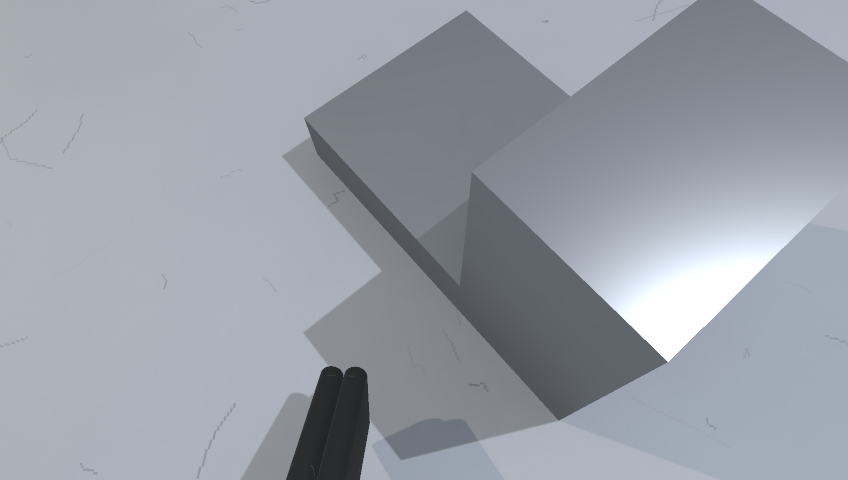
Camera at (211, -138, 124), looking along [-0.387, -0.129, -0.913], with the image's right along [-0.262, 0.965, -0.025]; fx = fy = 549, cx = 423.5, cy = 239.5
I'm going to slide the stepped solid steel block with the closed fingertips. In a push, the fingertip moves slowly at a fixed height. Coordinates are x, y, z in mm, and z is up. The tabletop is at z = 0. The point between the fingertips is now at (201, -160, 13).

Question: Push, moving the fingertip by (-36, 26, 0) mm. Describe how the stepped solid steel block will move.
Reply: It slides along with almost no turn.

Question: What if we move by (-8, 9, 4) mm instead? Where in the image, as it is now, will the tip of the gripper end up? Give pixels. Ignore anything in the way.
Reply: (401, 367)
